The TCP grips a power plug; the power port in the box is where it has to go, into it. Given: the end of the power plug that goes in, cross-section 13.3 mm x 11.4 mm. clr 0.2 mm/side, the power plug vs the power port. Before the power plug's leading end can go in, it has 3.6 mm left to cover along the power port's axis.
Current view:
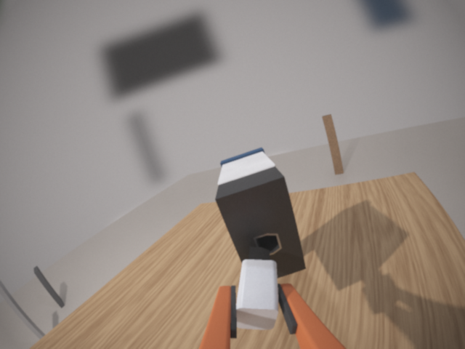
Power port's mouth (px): (268, 244)
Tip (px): (259, 255)
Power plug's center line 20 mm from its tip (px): (258, 280)
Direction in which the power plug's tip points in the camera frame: [0.13, -0.30, 0.94]
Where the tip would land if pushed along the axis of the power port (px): (258, 252)
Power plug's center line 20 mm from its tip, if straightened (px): (263, 279)
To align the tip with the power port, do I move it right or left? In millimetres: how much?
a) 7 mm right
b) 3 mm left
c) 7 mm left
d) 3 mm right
a
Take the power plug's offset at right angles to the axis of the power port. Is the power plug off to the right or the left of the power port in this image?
The left
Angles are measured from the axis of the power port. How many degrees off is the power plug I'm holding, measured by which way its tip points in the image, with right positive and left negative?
8°
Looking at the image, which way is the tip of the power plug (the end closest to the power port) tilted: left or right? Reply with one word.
right
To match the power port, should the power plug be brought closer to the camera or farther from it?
Closer
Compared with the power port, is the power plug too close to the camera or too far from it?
Too far
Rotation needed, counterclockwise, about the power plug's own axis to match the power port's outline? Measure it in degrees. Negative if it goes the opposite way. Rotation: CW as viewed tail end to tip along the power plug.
19
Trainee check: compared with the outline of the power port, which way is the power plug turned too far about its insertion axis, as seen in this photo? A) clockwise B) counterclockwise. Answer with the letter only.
A
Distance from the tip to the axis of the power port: 8 mm
